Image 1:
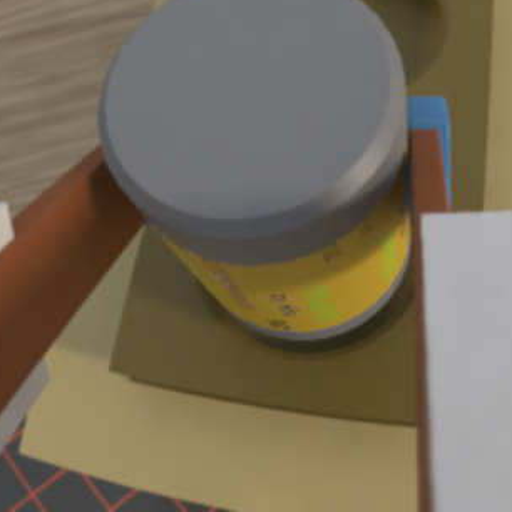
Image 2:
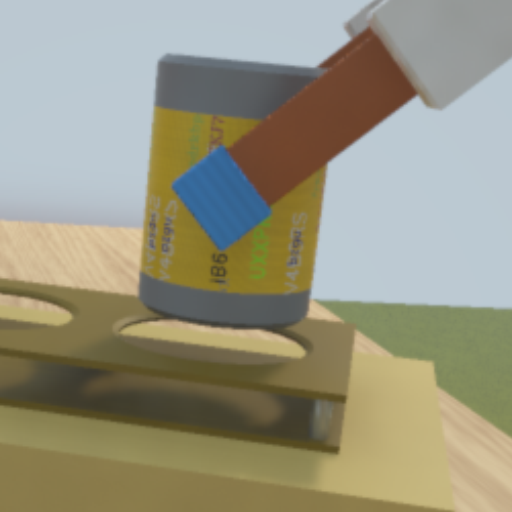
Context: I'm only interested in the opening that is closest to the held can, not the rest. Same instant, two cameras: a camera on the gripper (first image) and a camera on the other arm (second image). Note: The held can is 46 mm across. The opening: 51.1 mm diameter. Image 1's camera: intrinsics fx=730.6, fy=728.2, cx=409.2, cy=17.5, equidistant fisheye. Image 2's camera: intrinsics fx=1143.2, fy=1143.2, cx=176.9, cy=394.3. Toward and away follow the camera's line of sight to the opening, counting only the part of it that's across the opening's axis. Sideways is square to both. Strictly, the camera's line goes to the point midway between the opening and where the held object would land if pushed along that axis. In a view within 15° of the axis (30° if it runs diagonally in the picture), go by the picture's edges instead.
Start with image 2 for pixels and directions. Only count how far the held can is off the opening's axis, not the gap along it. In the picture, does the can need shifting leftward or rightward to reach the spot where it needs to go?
It needs shifting leftward.
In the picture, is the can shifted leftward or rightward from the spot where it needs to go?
It's shifted rightward.
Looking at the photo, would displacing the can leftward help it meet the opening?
Yes
